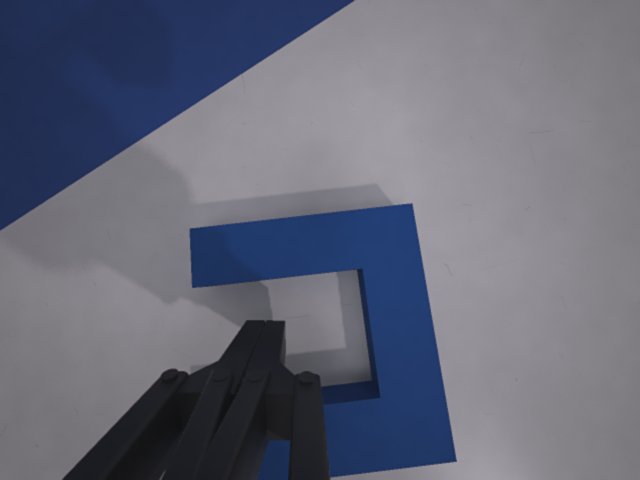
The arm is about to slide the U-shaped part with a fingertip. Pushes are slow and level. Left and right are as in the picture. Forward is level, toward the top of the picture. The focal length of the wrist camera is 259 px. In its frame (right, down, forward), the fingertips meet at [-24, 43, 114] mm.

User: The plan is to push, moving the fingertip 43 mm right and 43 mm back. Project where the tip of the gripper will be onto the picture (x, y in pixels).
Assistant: [365, 445]

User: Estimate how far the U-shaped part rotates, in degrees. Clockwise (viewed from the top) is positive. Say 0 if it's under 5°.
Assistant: -20
